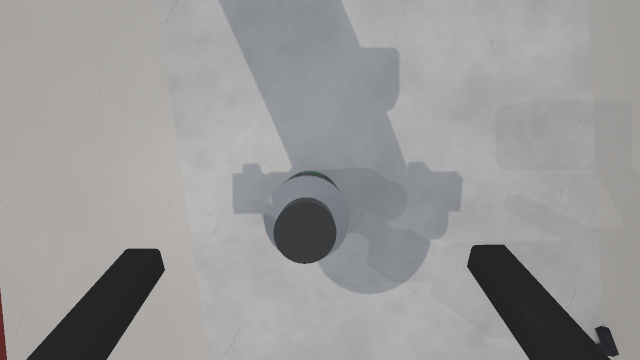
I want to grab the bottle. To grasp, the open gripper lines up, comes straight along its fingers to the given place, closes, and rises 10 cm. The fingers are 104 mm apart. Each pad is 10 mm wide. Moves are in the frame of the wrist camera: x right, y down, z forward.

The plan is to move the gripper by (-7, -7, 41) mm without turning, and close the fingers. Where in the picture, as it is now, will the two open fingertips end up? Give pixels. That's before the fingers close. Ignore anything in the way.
(193, 221) and (413, 219)

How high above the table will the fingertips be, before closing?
92 mm

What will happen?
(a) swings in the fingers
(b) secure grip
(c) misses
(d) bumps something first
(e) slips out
b

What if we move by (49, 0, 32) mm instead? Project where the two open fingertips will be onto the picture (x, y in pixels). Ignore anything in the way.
(311, 240) and (544, 238)

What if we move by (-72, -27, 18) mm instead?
(5, 180) and (266, 178)

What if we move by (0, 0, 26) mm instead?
(193, 243) and (438, 240)

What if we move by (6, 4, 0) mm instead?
(180, 271) and (484, 267)

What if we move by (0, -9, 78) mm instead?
(230, 210) and (405, 208)

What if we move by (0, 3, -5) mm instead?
(156, 273) and (475, 269)

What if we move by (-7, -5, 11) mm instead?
(160, 239) and (437, 236)
